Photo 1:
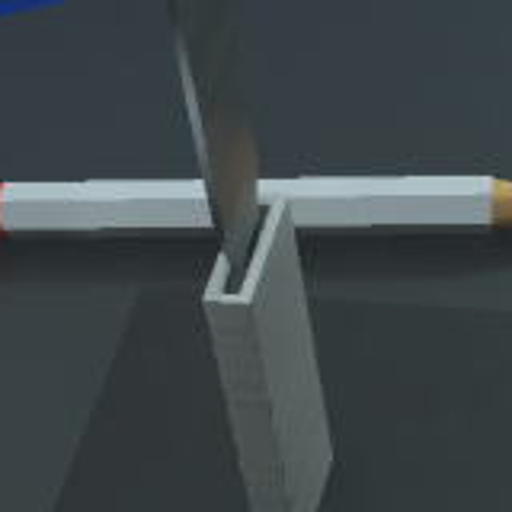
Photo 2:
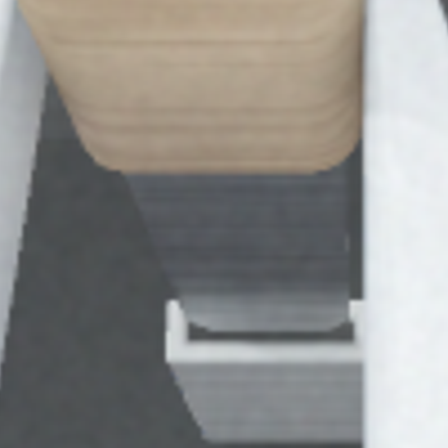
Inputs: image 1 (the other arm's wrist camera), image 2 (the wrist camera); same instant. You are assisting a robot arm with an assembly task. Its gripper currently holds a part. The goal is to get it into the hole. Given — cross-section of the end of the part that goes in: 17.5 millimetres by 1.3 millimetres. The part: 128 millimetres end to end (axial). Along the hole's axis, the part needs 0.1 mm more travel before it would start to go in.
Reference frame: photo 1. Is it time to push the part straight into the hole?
Yes. It's lined up and straight, so guide it straight in.
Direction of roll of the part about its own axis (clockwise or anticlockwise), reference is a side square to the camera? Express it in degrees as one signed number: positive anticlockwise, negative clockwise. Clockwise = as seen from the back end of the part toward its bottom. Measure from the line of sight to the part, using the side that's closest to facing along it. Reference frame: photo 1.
-22
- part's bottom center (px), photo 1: (246, 244)
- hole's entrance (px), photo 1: (246, 245)
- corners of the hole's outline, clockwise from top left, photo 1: (253, 200), (271, 201), (238, 292), (220, 290)
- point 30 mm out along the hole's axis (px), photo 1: (209, 60)
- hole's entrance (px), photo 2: (270, 329)
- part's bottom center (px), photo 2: (270, 329)
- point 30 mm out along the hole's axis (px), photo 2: (255, 258)
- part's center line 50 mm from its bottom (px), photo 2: (242, 195)
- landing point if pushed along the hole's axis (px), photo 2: (270, 329)
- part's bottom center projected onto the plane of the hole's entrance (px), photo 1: (246, 245)
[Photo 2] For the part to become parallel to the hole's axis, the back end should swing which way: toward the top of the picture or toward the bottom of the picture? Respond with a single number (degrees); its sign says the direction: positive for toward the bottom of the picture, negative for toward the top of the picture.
0
